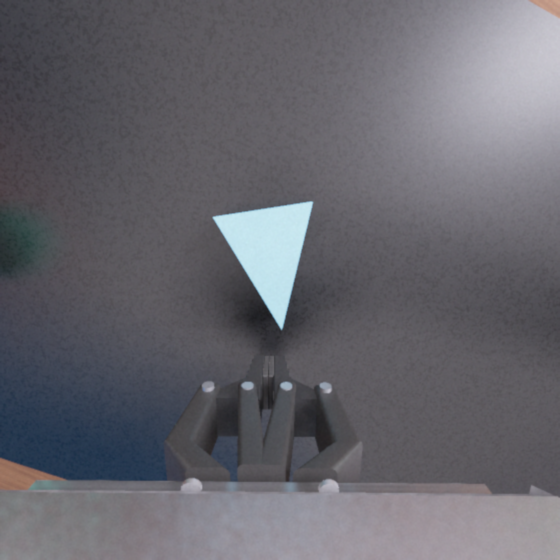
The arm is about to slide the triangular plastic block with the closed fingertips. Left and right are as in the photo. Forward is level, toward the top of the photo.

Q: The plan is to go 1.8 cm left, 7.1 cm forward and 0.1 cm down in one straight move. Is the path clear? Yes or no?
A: No
